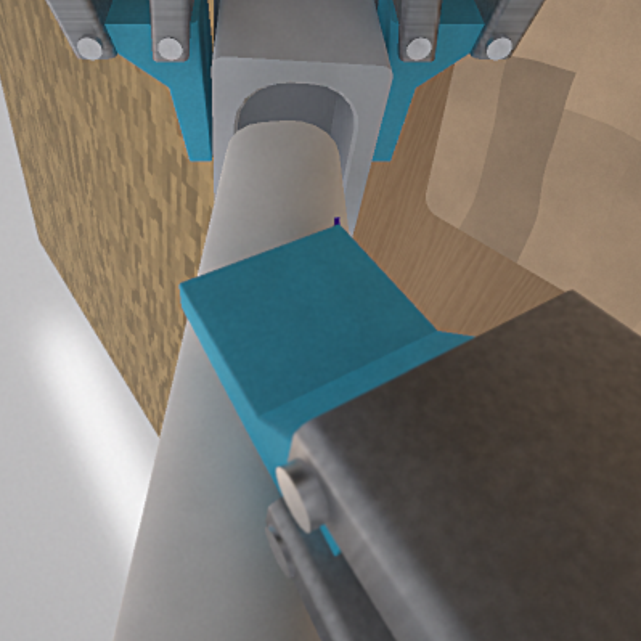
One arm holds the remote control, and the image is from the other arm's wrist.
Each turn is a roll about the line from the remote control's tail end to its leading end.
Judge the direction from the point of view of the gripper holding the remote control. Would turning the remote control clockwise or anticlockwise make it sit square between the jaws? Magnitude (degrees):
14 degrees clockwise
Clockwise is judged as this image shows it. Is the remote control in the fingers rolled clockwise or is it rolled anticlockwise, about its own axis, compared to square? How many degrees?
14 degrees anticlockwise
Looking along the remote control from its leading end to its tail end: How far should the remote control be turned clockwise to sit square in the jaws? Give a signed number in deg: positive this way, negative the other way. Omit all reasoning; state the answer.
-14
